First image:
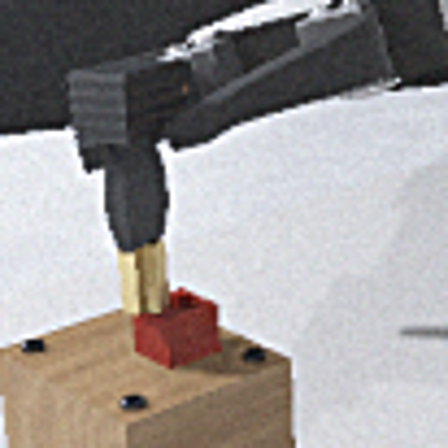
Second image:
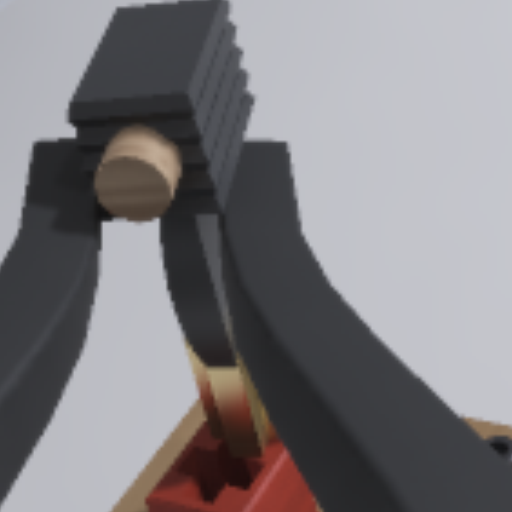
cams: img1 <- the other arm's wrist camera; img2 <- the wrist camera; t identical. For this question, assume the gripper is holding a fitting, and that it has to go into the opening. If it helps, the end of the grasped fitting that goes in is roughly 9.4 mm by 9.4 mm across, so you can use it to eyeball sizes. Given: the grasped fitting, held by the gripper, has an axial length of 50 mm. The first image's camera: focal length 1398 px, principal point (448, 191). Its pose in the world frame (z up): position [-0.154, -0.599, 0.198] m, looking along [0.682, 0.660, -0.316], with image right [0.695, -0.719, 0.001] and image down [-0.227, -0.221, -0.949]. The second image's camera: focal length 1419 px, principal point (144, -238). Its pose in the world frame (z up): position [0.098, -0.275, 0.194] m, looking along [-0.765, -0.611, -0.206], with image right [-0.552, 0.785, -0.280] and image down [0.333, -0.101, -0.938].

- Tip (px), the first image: (145, 307)
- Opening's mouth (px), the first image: (174, 302)
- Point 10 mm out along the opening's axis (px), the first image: (171, 257)
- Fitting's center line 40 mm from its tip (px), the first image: (130, 114)
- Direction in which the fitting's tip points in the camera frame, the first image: [0.02, 0.97, 0.24]
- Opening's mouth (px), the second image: (220, 467)
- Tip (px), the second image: (254, 426)
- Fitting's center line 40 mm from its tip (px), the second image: (171, 127)
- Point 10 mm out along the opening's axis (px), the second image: (195, 391)
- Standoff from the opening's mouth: 0.5 mm
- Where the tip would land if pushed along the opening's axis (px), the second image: (256, 430)
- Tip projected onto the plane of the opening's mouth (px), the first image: (146, 309)

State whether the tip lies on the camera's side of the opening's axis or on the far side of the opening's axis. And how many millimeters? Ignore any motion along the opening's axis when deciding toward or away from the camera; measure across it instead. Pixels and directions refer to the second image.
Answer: Far side, 3.8 mm

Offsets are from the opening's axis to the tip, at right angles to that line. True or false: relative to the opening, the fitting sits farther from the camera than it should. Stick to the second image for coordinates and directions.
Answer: True

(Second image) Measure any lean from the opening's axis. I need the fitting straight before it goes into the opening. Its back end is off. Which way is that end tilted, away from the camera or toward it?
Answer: Toward the camera.

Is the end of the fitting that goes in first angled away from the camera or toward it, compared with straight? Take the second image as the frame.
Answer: away

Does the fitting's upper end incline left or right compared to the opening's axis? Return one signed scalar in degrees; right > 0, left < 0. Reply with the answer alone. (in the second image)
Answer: 1.5

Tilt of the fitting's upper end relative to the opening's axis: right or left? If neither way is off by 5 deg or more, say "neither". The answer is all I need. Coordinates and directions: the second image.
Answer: neither

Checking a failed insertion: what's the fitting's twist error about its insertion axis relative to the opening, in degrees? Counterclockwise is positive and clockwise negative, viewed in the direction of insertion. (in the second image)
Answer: 20.2°

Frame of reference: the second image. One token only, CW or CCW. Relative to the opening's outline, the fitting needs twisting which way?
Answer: CW

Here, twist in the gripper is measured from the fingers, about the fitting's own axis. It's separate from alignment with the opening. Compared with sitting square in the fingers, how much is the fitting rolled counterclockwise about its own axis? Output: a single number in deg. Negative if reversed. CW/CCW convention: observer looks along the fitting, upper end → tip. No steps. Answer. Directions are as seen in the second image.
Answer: -13.0

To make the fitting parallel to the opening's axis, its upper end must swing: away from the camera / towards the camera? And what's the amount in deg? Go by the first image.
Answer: Towards, 5.0 deg

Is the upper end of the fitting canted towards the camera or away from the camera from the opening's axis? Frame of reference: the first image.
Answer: Away
